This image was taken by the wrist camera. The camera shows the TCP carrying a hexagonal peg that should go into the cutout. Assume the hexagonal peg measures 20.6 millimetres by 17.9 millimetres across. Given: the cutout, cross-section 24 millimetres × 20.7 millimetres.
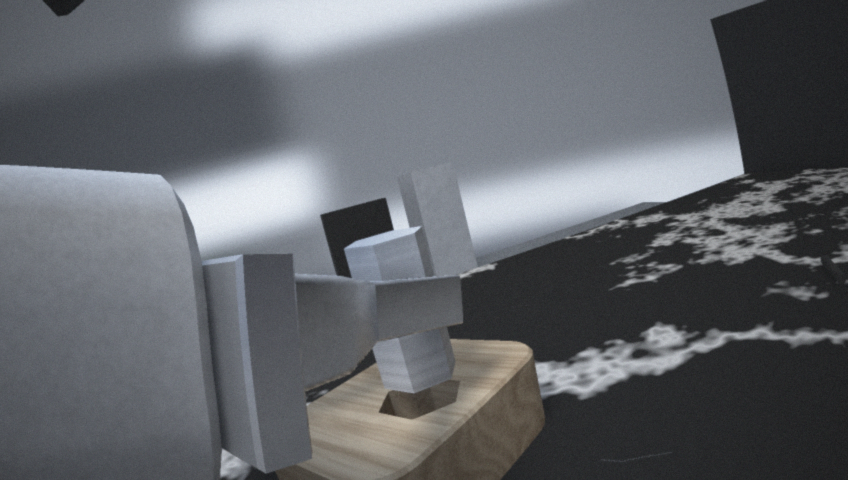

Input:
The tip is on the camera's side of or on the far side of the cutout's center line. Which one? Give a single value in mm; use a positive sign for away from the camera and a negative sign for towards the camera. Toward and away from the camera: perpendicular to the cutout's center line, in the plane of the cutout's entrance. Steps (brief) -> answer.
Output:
Tip at (420, 375), cutout at (420, 396)
Gap along the axis ≈ 5.6 mm
Pushed straight in, it lands at (426, 393)
Its miss has a component of 1.7 px away from the camera
Scale that way ≈ 1.6 px/mm
Offset = 1.7 / 1.6 = 1.1 mm
Answer: 1.1
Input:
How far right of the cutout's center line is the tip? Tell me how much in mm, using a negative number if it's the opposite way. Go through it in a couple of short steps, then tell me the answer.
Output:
Tip at (420, 375), cutout at (420, 396)
Gap along the axis ≈ 5.6 mm
Pushed straight in, it lands at (426, 393)
Its miss has a component of 6.7 px right
Scale that way ≈ 3.75 px/mm
Offset = 6.7 / 3.75 = 1.8 mm
Answer: 1.8
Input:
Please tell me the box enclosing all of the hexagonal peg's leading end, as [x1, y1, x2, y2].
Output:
[385, 359, 455, 392]
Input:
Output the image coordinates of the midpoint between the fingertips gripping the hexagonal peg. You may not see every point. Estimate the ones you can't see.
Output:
(412, 300)
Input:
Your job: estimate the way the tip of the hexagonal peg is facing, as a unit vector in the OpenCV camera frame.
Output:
[0.24, 0.96, 0.14]
